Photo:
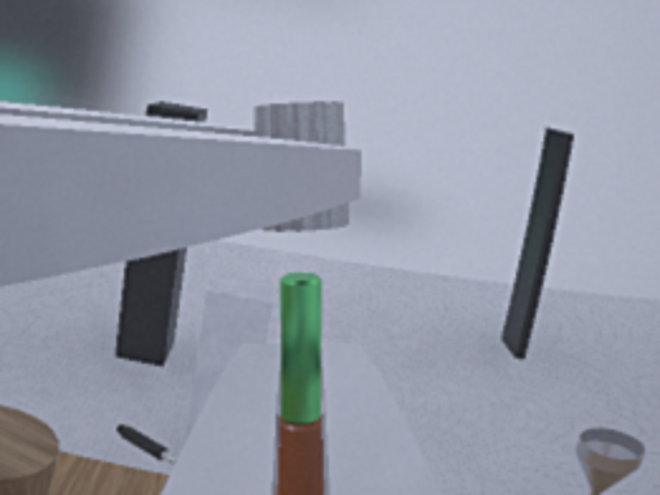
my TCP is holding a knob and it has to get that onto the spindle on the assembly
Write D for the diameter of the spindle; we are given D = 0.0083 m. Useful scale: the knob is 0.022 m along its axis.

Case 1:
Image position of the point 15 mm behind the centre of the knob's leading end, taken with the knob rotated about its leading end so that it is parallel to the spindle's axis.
(304, 145)
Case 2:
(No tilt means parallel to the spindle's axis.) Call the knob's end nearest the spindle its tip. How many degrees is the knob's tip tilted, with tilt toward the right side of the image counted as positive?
3°
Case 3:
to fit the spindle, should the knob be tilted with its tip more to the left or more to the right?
left
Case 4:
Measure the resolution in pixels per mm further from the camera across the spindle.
1.3
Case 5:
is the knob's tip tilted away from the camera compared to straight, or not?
no
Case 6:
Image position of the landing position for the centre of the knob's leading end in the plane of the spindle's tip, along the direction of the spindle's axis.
(304, 285)
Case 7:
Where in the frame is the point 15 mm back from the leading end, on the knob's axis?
(300, 145)
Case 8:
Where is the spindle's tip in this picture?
(301, 276)
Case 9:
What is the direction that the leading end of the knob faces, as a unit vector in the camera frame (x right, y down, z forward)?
[0.05, 1.00, -0.05]
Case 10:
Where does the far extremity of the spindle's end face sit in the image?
(301, 272)
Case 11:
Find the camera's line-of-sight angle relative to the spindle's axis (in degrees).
75°
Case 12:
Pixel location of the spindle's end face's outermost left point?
(283, 276)
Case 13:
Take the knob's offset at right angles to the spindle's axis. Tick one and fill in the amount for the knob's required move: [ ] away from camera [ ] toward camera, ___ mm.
Away from camera, 7.1 mm
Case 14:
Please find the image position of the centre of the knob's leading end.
(304, 226)
